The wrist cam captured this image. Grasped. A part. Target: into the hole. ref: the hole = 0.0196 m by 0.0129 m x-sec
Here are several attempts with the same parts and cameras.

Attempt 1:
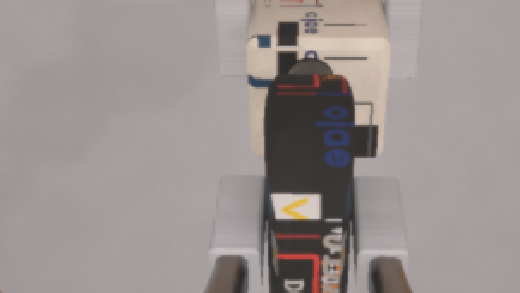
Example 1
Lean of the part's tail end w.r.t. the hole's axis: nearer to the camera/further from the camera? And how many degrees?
0 degrees

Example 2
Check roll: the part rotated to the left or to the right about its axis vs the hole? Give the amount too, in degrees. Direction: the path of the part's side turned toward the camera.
0 degrees
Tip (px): [309, 89]

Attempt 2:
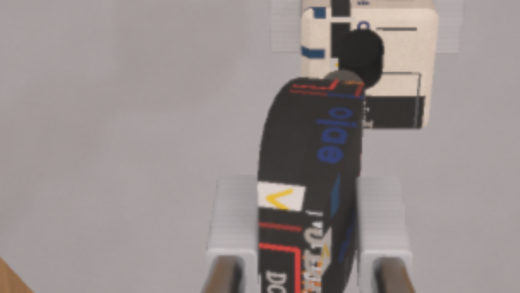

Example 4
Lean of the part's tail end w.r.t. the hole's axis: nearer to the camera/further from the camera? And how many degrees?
2 degrees nearer

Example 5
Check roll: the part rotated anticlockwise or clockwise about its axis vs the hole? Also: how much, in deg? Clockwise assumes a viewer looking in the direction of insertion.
0 degrees
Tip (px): [342, 99]

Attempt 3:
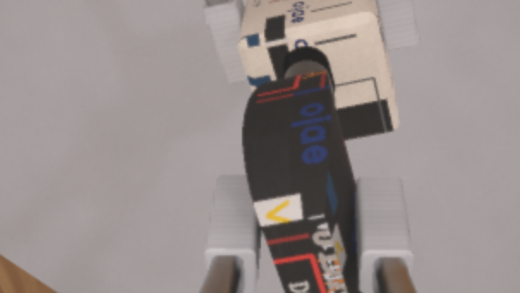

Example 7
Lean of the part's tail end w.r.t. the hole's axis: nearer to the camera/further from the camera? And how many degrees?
0 degrees

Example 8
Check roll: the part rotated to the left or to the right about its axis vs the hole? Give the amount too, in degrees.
0 degrees
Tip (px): [310, 89]

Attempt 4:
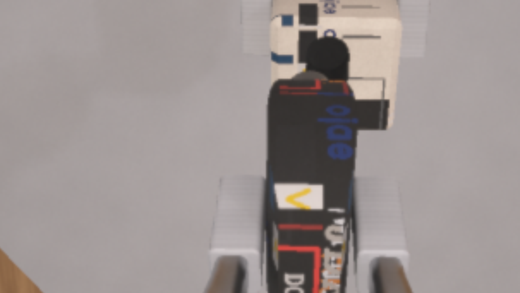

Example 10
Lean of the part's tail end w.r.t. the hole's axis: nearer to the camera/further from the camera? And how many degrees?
4 degrees nearer

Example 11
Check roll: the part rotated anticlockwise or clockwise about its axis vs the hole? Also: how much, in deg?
1 degree clockwise
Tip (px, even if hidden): [308, 100]

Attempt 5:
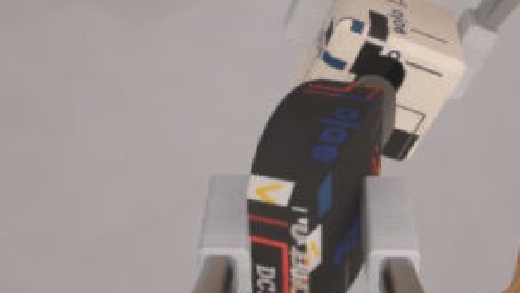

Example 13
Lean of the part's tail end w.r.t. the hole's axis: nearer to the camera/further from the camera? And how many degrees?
10 degrees nearer

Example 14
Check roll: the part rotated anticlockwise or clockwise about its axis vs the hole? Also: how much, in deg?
24 degrees anticlockwise
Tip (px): [374, 106]

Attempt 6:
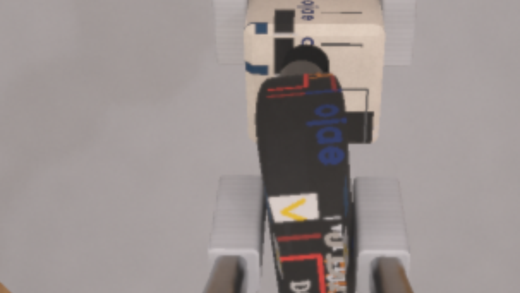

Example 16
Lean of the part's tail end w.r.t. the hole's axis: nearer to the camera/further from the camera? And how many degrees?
0 degrees

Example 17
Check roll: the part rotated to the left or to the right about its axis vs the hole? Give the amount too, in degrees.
5 degrees left
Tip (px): [302, 90]

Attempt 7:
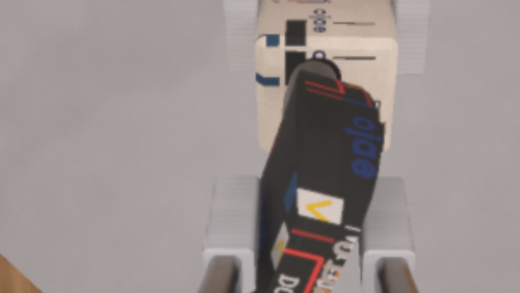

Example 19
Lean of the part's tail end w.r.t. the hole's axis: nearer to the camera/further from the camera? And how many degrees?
3 degrees nearer

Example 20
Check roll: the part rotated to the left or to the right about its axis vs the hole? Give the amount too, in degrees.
17 degrees right
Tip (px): [309, 89]

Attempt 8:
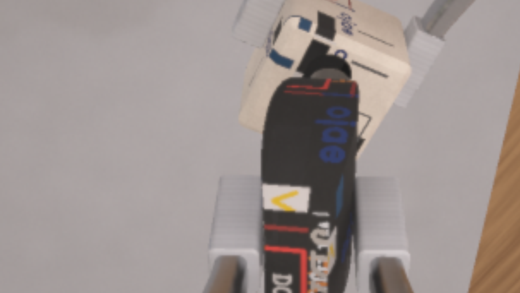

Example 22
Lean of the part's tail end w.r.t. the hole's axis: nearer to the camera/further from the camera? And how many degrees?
3 degrees nearer

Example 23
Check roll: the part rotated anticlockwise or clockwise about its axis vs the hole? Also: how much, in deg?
25 degrees anticlockwise
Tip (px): [329, 98]
